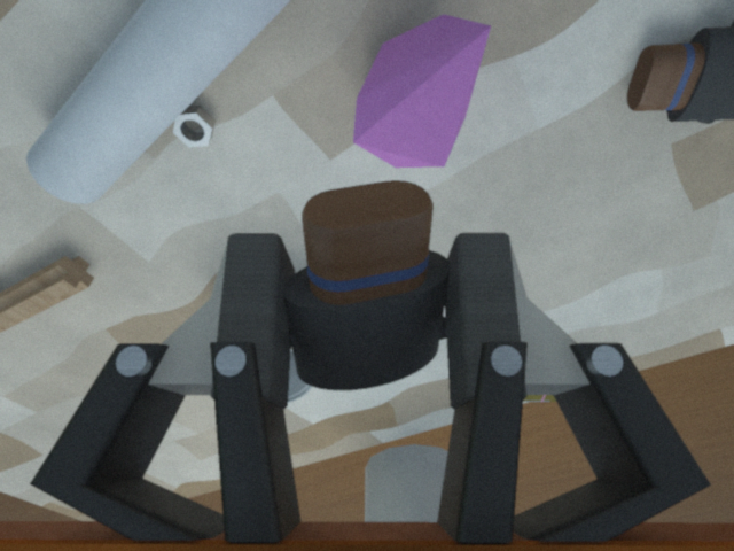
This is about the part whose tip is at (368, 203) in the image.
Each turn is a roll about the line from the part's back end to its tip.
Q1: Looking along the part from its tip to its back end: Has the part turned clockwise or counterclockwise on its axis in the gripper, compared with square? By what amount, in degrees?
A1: 16 degrees counterclockwise

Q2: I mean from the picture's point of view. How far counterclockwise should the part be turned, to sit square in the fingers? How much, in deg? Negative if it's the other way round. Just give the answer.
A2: -16
